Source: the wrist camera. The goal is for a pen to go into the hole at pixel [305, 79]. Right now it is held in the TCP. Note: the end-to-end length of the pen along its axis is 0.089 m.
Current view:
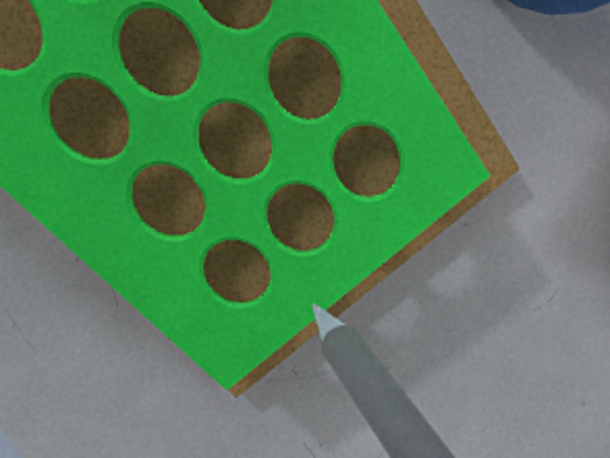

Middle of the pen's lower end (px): (314, 305)
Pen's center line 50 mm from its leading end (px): (414, 447)
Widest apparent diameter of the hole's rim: 85 px
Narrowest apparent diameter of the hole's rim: 71 px
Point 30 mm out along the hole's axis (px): (303, 86)
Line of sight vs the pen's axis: 28°
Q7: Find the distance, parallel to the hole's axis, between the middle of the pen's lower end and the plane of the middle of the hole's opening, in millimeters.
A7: Hard to tell when looking along the axis: about 21 to 39 mm. A side view would help.
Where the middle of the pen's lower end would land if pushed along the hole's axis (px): (313, 260)
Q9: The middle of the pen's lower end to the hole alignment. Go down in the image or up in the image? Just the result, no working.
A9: Up
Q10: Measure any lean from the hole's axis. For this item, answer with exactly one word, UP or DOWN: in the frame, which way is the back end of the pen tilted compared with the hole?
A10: DOWN
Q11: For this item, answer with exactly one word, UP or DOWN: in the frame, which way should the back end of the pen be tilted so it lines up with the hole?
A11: UP
